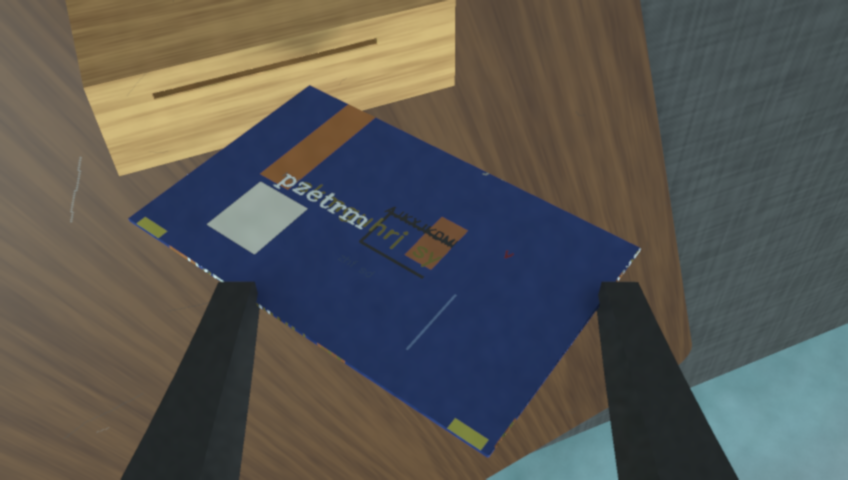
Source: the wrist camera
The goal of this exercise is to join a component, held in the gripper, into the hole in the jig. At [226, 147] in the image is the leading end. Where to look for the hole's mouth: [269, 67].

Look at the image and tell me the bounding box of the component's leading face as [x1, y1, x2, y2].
[132, 87, 305, 216]
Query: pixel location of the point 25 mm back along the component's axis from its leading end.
[312, 195]
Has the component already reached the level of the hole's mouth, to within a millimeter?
No
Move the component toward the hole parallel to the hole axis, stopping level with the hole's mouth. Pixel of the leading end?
[206, 94]
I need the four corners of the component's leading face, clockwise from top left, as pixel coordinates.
[132, 213], [304, 87], [305, 90], [134, 216]
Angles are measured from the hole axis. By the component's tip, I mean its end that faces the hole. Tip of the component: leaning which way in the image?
Left
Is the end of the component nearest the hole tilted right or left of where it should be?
left
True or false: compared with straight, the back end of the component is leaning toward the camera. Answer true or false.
false
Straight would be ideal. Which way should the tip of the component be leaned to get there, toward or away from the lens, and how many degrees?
Away from the lens, 8°
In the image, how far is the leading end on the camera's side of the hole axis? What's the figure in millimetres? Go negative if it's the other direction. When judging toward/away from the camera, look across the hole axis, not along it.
0
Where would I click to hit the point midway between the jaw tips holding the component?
[428, 291]
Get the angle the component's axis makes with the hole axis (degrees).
31
